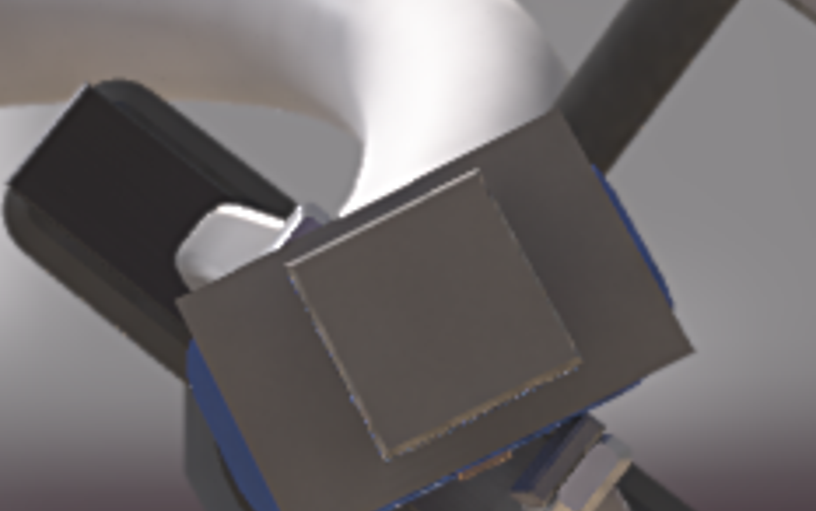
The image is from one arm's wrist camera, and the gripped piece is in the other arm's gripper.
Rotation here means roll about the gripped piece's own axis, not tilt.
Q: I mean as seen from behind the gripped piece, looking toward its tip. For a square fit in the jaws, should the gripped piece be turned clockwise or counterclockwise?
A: Clockwise
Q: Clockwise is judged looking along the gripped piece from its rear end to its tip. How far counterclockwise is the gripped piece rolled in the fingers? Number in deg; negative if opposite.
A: 24.8
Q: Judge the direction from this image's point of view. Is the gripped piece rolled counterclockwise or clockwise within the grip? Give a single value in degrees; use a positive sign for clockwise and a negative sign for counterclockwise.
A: 24.8
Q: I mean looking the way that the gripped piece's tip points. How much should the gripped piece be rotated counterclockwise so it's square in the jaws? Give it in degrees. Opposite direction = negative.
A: -24.8
